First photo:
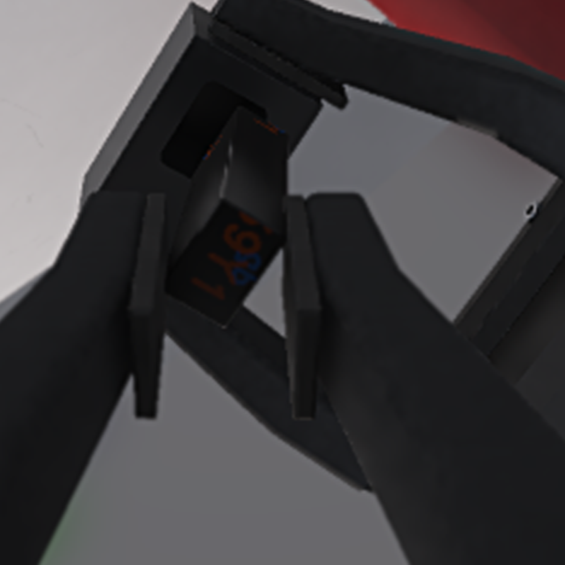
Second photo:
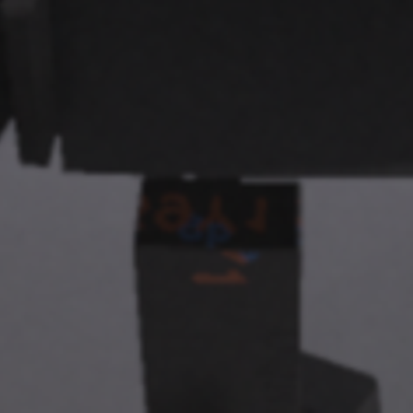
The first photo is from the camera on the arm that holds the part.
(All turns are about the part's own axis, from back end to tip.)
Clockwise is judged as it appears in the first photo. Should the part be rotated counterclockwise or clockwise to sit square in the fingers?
counterclockwise

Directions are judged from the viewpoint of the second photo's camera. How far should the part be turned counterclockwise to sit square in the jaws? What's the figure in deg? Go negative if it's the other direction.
-32

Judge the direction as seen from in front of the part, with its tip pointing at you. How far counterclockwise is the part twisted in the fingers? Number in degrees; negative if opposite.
32

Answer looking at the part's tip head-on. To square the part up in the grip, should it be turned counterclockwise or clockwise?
clockwise
